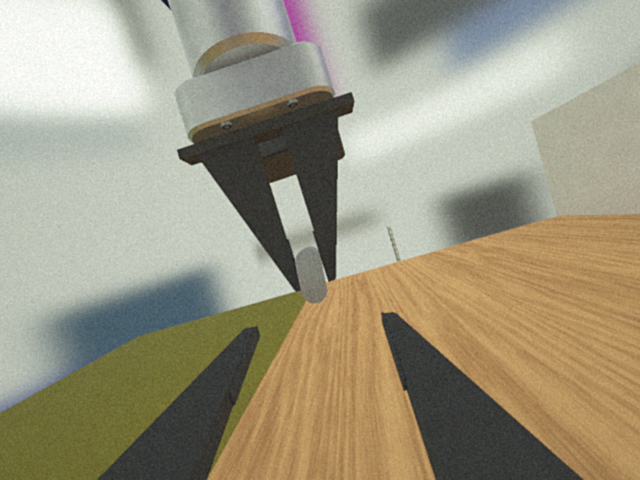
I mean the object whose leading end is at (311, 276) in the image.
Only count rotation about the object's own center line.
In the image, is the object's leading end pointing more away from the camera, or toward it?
Toward
